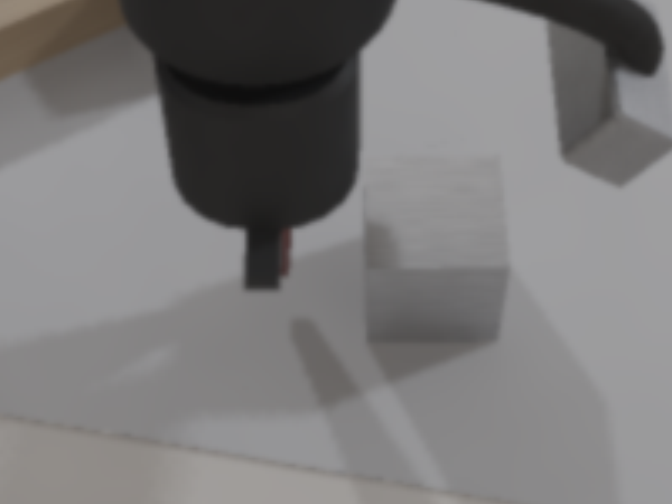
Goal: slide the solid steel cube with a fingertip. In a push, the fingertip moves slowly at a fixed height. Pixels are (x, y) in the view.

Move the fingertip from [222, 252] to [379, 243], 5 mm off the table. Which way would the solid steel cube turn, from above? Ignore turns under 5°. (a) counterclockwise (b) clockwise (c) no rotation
b
